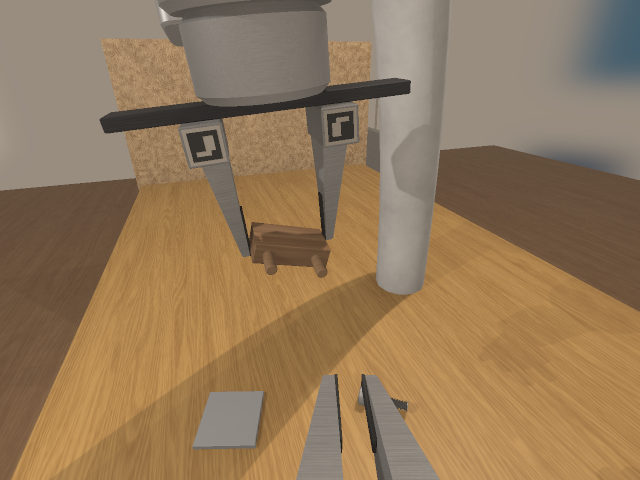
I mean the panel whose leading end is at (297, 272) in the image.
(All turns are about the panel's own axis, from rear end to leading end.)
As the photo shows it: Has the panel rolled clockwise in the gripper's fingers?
Yes
